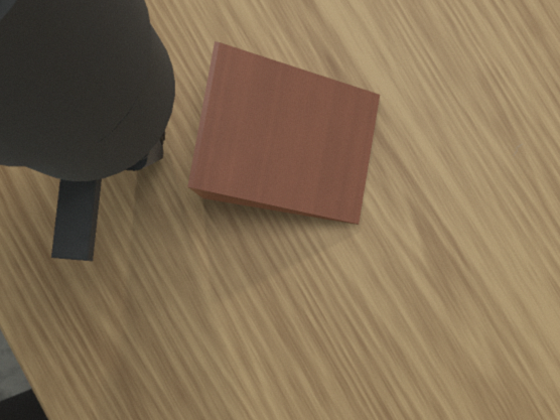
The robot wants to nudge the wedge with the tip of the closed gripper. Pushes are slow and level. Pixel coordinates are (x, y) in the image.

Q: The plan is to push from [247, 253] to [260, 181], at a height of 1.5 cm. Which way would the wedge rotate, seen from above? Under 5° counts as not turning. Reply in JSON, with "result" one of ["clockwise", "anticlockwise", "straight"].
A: {"result": "straight"}
